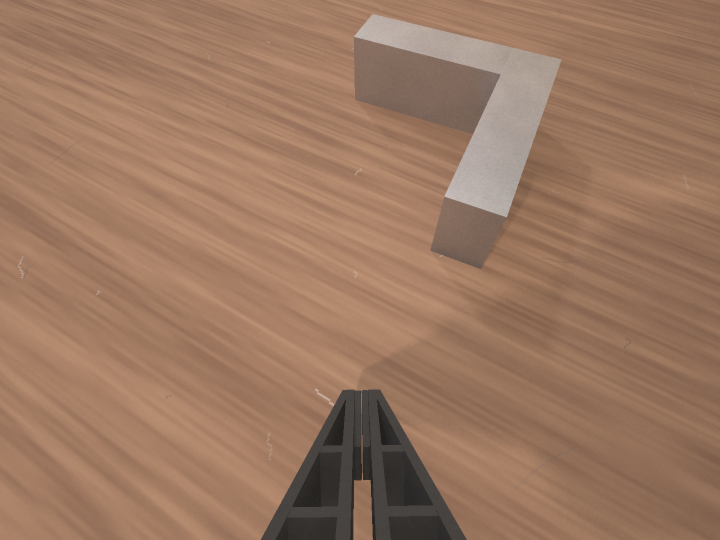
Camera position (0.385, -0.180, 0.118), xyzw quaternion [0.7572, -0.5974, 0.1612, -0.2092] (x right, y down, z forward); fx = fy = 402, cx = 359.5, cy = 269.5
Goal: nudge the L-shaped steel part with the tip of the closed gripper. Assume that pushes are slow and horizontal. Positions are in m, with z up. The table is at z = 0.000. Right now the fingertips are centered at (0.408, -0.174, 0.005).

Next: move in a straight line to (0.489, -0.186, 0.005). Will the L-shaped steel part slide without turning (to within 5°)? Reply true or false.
true

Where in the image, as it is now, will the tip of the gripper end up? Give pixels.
(444, 191)
